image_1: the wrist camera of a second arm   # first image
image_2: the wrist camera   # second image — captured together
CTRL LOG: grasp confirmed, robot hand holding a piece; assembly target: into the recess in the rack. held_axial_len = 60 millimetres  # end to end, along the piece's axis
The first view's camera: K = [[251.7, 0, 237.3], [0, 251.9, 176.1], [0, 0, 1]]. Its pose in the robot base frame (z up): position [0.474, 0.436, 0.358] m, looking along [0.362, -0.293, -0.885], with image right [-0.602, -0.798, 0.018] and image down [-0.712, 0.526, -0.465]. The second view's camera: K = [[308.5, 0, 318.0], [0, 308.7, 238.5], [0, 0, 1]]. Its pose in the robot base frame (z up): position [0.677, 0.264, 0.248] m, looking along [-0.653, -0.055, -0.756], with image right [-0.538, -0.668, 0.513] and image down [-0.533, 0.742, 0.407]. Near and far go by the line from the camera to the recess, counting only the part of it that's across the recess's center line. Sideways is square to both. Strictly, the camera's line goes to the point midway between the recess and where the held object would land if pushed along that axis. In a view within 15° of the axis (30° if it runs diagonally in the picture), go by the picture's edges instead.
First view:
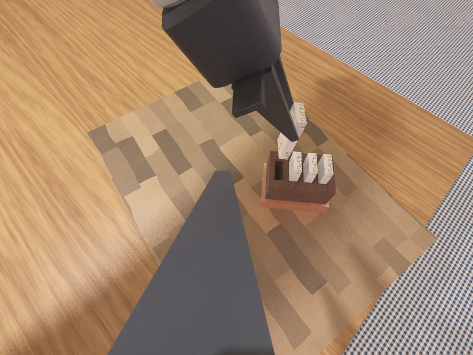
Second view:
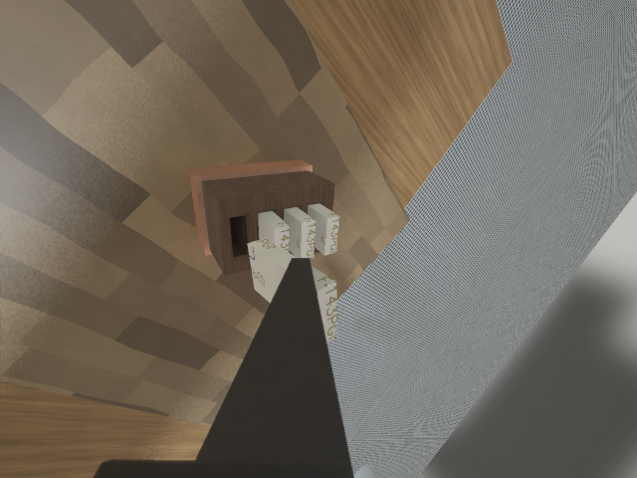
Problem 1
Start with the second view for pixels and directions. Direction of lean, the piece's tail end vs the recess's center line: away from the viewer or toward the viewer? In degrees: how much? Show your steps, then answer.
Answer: Tip at (259, 264)
50 mm back along its center line: (313, 304)
If it were straight, that would be at (301, 317)
The difference has a component of 1.1 px toward the viewer
At about 1.52 px/mm, that's 1.1 / 1.52 = 0.7 mm
Its tail end leans asin(0.7 / 50) = 1° that way, so its tip points away from the viewer
=> toward, 1°
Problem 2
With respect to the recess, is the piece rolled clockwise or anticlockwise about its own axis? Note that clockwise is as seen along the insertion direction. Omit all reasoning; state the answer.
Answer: anticlockwise
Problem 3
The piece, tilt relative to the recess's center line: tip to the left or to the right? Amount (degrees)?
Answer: left, 9°
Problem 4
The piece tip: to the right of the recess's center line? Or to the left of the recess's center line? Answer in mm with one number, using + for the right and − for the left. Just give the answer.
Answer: -1.0
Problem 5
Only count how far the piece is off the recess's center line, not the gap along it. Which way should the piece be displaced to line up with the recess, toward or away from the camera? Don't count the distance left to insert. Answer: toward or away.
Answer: away
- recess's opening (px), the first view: (279, 169)
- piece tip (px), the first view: (282, 149)
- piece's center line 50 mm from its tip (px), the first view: (296, 119)
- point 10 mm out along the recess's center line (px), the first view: (280, 165)
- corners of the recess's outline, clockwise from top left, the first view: (275, 159), (283, 160), (283, 179), (274, 178)
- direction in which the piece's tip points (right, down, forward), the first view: [-0.15, 0.53, 0.84]
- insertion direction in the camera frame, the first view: [-0.02, 0.46, 0.89]
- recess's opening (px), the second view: (240, 237)
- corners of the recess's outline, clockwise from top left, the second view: (230, 218), (247, 216), (249, 255), (234, 258)
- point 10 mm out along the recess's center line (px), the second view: (245, 244)
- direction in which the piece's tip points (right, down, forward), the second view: [-0.62, -0.30, 0.73]
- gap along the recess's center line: 42.5 mm
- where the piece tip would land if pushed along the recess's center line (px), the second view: (235, 234)
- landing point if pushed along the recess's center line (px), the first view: (276, 167)
